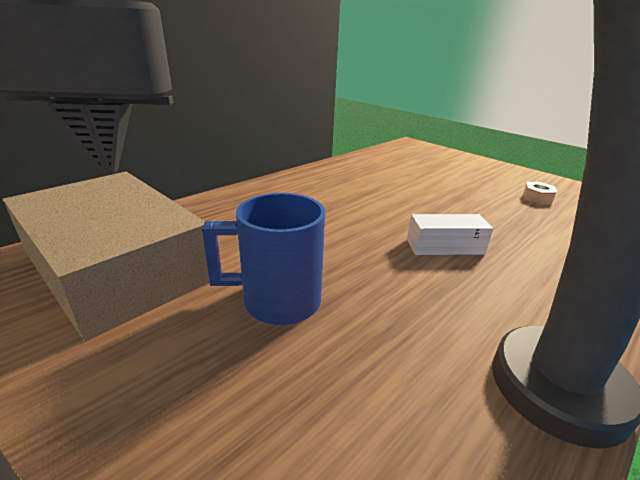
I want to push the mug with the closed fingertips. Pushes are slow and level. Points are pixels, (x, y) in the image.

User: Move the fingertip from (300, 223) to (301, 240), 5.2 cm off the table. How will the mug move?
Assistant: It slides, and turns clockwise by about 5° (seen from above).
